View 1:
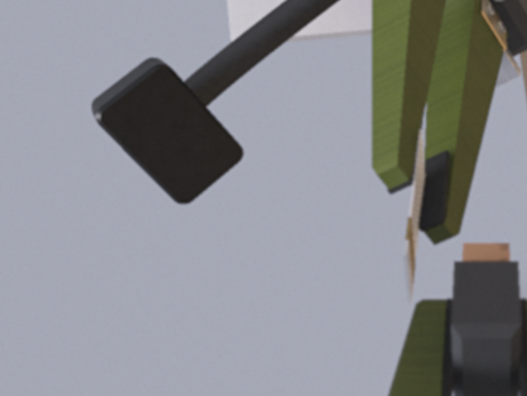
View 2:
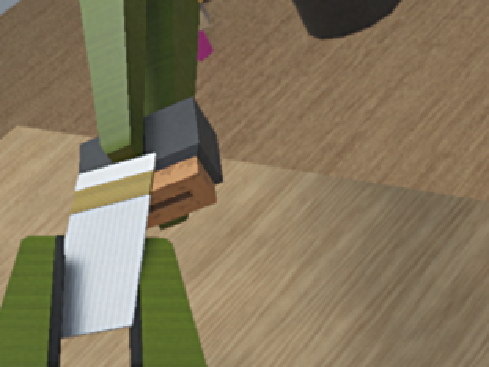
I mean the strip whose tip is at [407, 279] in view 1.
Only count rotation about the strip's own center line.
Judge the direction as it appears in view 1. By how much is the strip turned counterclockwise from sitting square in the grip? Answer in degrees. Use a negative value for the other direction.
-31.0

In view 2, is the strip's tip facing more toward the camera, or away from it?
Away

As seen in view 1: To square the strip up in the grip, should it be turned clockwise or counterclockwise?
Counterclockwise

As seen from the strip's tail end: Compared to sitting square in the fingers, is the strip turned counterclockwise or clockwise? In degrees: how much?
31.0 deg counterclockwise

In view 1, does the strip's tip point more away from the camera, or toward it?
Toward

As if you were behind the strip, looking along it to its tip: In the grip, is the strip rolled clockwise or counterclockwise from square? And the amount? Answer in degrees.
31.0 deg counterclockwise
